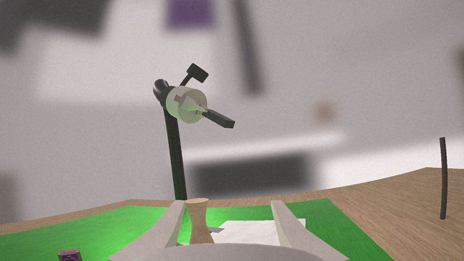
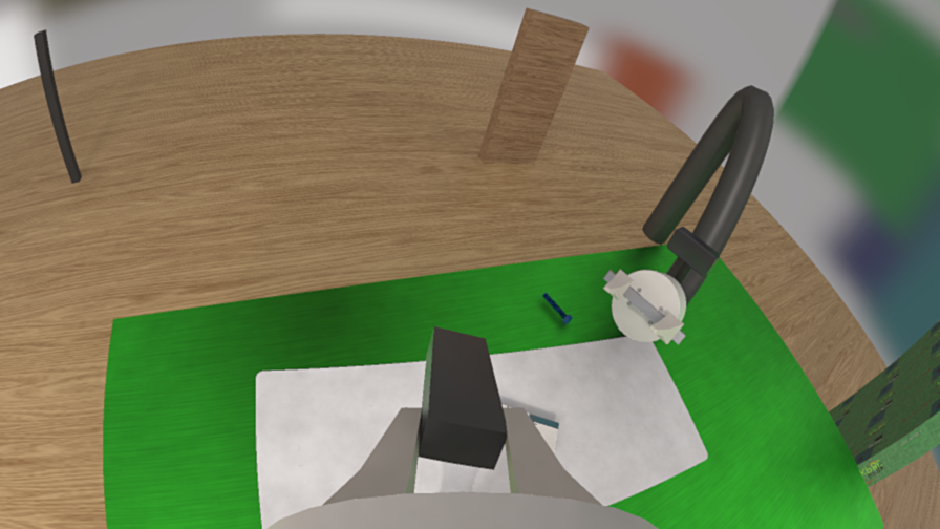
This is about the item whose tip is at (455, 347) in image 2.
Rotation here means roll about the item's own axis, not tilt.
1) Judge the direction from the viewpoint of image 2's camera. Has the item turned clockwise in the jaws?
Yes
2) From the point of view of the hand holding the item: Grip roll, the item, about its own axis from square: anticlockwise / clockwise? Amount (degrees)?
Clockwise, 15°
